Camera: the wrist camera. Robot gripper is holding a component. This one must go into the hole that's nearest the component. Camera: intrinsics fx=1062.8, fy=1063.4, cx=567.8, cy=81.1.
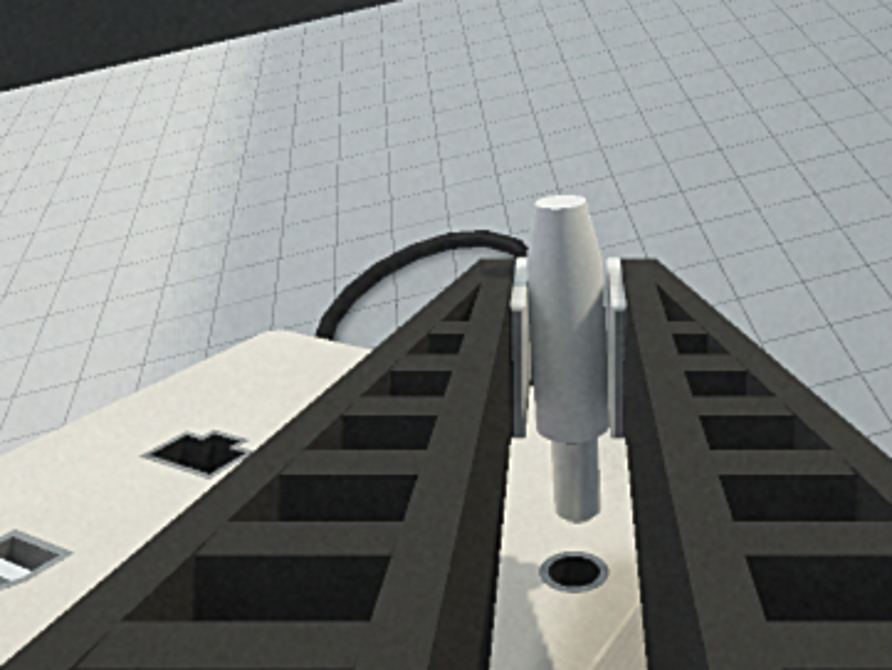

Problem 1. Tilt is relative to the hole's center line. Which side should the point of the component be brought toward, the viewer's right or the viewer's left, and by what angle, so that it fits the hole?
The viewer's left, 3°

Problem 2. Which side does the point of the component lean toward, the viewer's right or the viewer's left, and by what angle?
The viewer's right, 3°
